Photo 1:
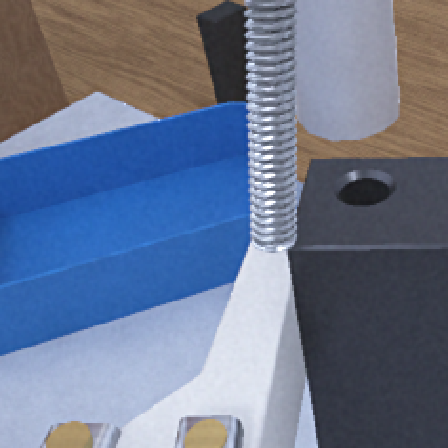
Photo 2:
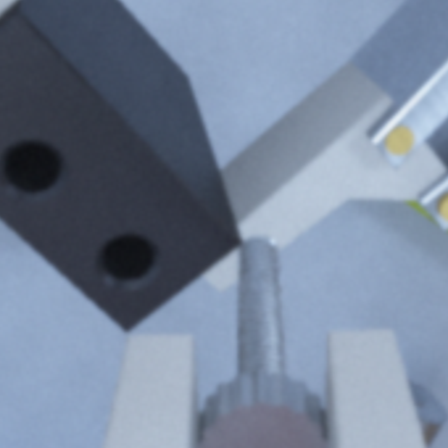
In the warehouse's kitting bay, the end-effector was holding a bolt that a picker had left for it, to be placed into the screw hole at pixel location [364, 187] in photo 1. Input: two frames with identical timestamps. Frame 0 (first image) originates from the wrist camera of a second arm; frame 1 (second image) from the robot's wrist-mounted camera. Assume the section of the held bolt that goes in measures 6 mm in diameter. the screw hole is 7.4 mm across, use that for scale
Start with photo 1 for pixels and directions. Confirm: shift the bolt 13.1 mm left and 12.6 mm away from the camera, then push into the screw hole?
No. That move goes the wrong way. Swing the bolt's rear end 7° left and 6° towards the camera, pivoting on its leading end. Shift the bolt 13.1 mm right and 12.6 mm away from the camera. Then guide it straight in.
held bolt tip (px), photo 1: (273, 241)
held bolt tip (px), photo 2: (258, 252)
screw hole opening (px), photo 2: (128, 262)
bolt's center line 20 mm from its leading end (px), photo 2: (260, 333)
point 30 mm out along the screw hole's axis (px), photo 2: (147, 391)
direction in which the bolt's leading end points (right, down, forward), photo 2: [-0.02, -0.49, 0.87]
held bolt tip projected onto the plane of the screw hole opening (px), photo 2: (256, 244)
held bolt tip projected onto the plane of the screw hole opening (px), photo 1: (276, 254)
